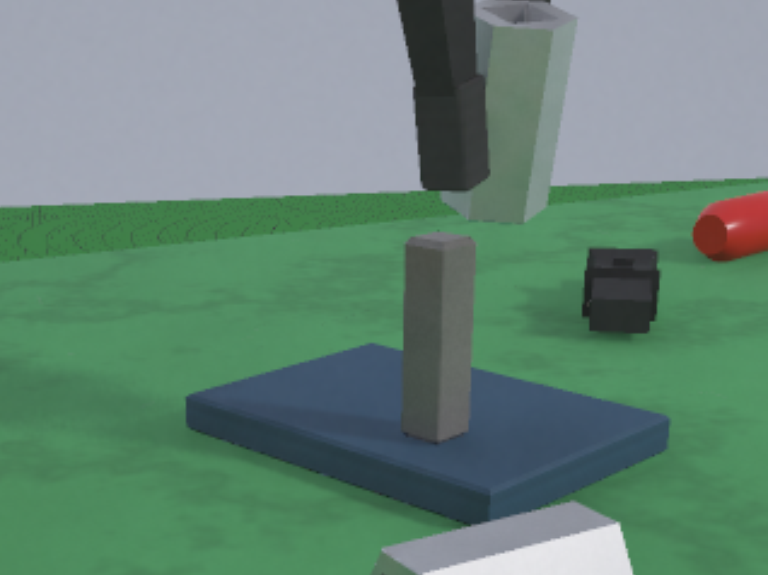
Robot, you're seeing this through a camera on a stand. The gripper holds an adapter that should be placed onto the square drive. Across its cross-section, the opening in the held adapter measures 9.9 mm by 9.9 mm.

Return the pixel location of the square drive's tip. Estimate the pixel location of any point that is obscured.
(440, 236)

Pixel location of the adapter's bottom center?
(493, 204)

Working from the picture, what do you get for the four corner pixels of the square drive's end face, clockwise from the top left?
(409, 236), (438, 230), (472, 236), (443, 242)

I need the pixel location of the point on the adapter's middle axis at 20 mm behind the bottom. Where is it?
(508, 96)

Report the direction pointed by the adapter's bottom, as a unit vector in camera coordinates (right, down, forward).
[-0.05, 0.79, 0.61]

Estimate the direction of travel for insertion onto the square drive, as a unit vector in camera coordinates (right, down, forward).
[0.01, 0.91, 0.41]

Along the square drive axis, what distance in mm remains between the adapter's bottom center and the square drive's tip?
4 mm

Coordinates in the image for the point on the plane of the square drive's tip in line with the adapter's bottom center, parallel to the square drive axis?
(492, 224)

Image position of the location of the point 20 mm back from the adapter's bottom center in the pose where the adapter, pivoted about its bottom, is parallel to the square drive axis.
(498, 90)

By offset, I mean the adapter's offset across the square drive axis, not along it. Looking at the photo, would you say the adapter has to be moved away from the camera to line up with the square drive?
No

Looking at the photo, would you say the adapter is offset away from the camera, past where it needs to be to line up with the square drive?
Yes

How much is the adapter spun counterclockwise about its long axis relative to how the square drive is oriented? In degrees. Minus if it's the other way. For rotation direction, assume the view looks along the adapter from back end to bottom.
-18

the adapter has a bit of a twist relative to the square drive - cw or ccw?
cw

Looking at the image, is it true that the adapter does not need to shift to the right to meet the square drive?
Yes

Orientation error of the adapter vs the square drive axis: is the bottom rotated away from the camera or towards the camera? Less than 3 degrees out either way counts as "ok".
away

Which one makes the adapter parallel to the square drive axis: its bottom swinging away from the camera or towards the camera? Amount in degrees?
13 degrees towards

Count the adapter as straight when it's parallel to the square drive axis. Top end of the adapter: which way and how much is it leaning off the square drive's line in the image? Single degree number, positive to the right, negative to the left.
5°

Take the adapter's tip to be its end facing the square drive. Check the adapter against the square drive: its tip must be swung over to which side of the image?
Right
